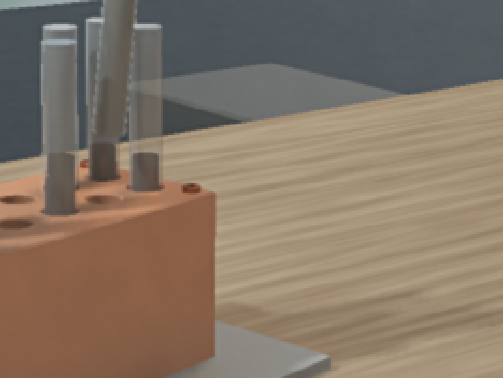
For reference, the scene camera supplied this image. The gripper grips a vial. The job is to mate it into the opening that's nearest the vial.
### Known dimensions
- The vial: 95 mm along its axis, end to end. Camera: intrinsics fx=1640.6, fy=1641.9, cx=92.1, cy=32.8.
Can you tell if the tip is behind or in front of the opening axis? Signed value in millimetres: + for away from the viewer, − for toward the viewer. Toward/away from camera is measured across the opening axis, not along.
-0.8

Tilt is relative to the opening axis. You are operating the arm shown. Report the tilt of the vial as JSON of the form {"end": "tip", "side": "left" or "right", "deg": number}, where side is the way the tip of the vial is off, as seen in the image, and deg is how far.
{"end": "tip", "side": "left", "deg": 5}

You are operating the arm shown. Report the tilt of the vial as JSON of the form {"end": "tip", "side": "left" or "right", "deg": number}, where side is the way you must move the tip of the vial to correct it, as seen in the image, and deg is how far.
{"end": "tip", "side": "right", "deg": 5}

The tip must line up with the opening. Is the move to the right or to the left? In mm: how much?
Left, 1.6 mm

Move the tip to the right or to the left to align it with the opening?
Left
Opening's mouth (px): (103, 198)
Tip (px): (108, 134)
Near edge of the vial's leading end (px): (108, 136)
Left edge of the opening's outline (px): (85, 198)
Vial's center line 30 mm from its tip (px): (116, 38)
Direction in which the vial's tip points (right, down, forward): [-0.08, 0.99, 0.07]
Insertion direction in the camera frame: [0.01, 0.99, 0.17]
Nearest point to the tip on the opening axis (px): (103, 133)
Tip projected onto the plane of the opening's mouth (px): (108, 199)
